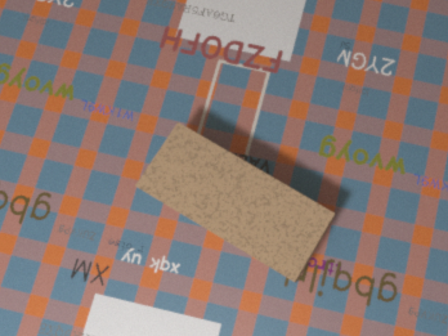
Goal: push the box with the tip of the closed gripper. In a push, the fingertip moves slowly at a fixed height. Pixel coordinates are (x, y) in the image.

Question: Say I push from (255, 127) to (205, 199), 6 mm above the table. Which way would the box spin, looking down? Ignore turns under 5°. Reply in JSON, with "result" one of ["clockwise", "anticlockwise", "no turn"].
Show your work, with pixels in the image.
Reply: In the image, it goes mostly down.
The center of mass is at (237, 202).
The push's line passes left of the center of mass.
Pushing down, left of the center of mass, turns it counterclockwise.
Answer: {"result": "anticlockwise"}
